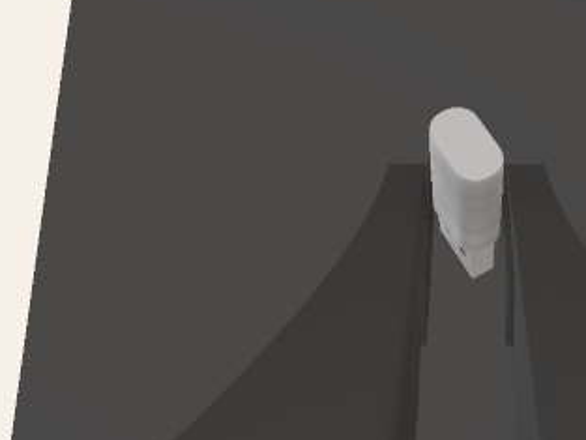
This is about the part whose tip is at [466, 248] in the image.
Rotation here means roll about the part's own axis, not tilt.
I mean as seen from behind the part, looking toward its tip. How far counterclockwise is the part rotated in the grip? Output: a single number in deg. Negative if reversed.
31
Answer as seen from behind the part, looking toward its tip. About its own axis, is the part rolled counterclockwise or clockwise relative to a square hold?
Counterclockwise
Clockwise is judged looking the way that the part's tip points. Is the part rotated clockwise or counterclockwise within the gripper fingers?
Counterclockwise
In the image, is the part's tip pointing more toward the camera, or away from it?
Away
